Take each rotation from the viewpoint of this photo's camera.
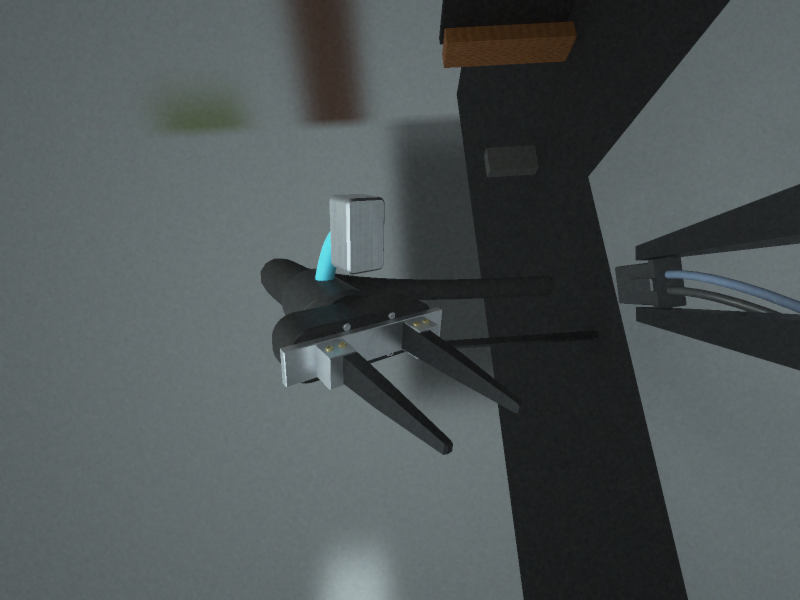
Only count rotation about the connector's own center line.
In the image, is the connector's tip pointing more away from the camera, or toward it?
away
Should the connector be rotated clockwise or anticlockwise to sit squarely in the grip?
clockwise
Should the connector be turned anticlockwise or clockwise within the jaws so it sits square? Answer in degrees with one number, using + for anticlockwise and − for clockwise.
-7
